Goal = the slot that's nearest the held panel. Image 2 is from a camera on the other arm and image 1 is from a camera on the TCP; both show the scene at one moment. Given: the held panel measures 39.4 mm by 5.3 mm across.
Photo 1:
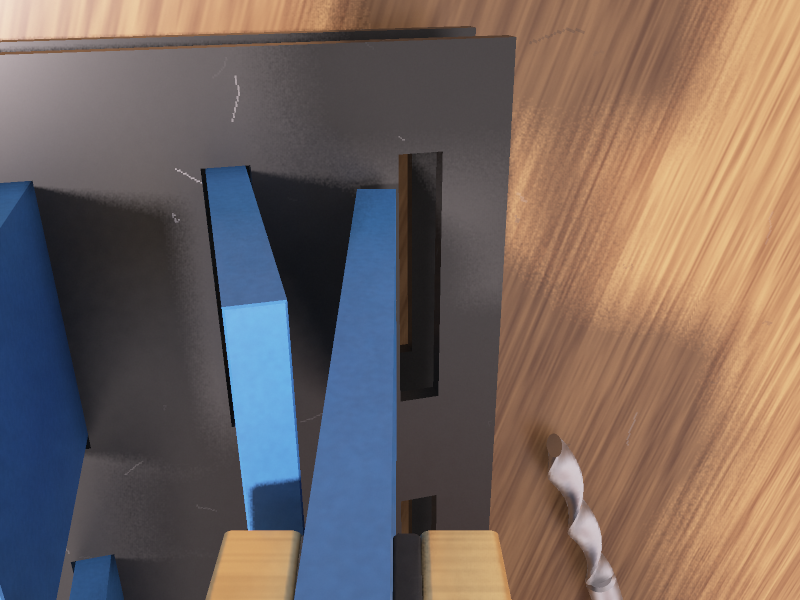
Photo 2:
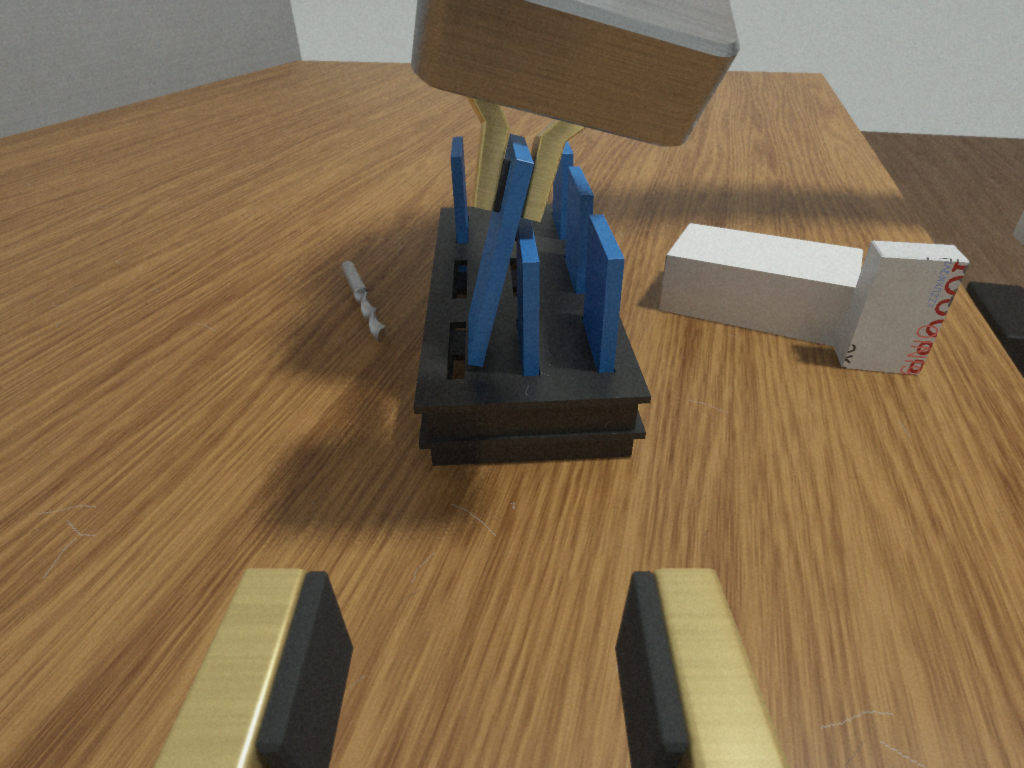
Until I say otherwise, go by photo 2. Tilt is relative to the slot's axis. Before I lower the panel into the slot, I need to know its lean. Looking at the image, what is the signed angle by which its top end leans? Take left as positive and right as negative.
-15.2°
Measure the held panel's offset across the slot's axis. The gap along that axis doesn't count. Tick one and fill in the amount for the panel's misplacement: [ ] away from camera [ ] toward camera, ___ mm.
Away from camera, 2.8 mm
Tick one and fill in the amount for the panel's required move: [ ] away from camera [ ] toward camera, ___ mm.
Toward camera, 2.8 mm
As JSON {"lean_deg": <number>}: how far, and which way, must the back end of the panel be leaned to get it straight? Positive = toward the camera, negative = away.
{"lean_deg": 2.2}
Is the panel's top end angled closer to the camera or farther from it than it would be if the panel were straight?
It's angled farther from the camera.
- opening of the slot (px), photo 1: [420, 285]
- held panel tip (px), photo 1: [378, 314]
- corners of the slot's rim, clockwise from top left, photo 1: [398, 154], [442, 151], [438, 395], [400, 401]
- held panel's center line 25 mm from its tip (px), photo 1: [373, 414]
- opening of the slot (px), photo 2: [456, 348]
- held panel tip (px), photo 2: [475, 339]
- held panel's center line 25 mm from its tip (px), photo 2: [489, 280]
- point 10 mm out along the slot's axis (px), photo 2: [454, 325]
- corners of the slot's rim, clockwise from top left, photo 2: [450, 322], [466, 321], [464, 378], [446, 379]
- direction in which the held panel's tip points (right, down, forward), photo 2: [-0.24, 0.83, 0.51]
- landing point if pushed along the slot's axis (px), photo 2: [475, 343]
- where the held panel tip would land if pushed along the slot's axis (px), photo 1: [375, 309]
